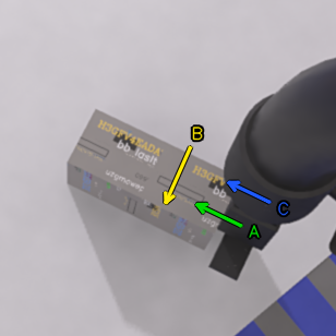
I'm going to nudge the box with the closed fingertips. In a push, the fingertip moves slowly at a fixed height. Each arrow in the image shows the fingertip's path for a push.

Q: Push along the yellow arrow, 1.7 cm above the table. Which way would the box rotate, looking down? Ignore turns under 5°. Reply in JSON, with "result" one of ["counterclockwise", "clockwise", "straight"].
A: {"result": "clockwise"}
